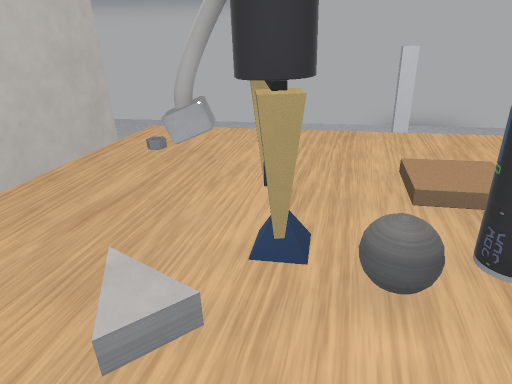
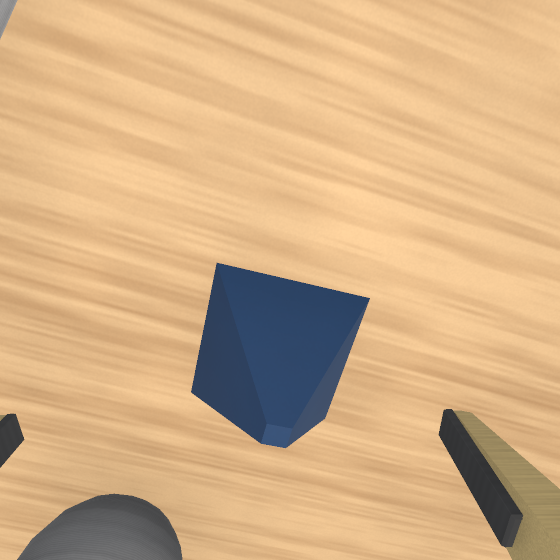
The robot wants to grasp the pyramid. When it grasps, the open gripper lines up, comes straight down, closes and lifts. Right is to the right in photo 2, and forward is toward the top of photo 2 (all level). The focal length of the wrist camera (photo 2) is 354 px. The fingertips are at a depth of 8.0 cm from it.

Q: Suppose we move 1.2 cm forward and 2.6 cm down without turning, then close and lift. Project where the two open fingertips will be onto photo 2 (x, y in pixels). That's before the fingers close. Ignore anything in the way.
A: [73, 322] and [407, 320]

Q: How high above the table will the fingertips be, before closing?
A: 2.0 cm

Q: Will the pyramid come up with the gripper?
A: No.
